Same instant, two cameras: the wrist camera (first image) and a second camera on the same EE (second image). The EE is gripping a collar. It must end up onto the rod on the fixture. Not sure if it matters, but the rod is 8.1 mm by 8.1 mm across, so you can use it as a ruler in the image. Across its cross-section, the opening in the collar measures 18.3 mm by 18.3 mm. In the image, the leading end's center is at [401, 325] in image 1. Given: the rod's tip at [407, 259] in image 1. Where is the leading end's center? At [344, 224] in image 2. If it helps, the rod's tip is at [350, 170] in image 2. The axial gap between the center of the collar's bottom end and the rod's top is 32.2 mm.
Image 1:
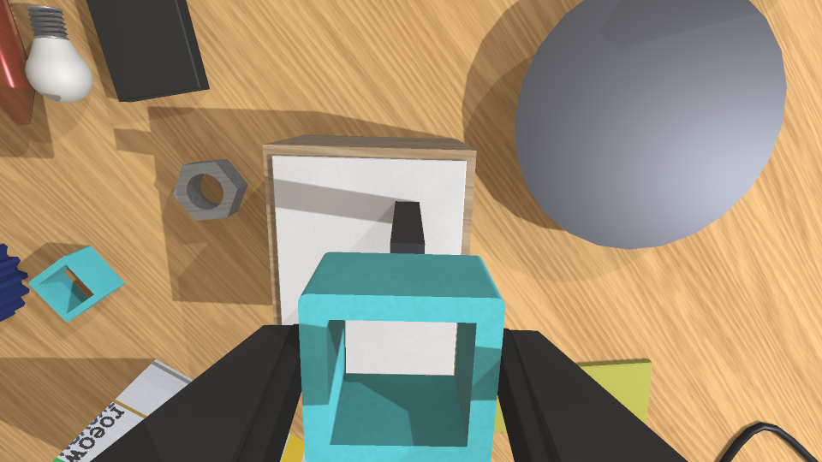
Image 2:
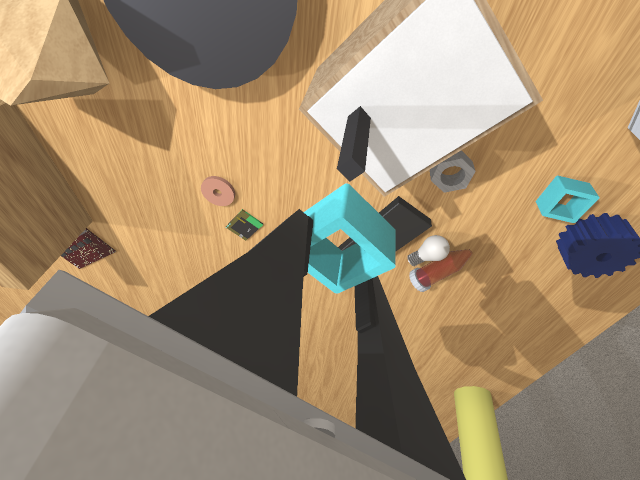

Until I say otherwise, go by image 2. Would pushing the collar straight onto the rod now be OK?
Yes. It's lined up and straight, so slide it straight on.
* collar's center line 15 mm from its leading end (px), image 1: [400, 381]
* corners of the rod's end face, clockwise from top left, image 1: [390, 242], [424, 243], [423, 276], [389, 275]
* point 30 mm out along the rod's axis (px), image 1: [407, 319]
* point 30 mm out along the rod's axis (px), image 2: [342, 218]
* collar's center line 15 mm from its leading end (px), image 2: [339, 257]
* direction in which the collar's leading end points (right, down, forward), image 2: [0.16, -0.69, 0.70]
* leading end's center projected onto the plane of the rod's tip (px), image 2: [352, 171]
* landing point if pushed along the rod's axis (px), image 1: [403, 259]
